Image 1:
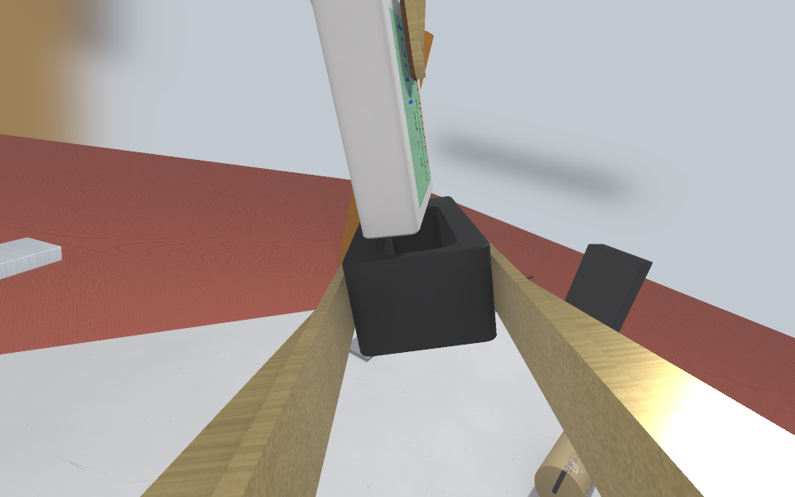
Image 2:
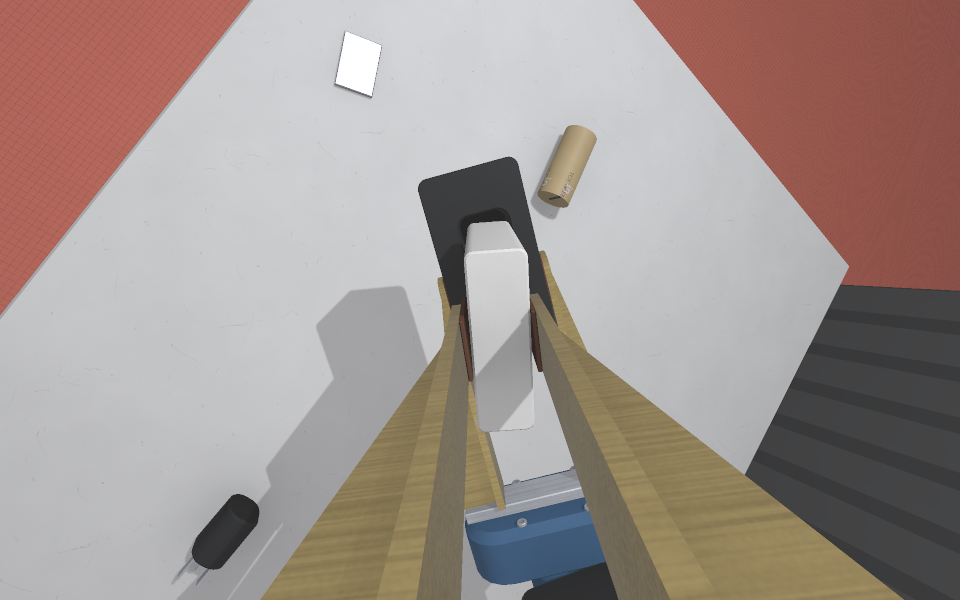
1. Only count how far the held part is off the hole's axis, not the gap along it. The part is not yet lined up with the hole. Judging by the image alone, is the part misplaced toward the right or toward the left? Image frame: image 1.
Toward the left
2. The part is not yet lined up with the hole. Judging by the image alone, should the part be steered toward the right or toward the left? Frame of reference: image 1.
Toward the right
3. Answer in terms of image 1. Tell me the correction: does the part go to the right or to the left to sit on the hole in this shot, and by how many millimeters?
To the right, 3.1 millimeters
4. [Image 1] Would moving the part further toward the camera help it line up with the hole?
No
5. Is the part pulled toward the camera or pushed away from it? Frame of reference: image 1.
pulled
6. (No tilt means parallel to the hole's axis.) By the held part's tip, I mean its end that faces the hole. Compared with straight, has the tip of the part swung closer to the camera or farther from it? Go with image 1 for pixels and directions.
farther
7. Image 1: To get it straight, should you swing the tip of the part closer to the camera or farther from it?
closer
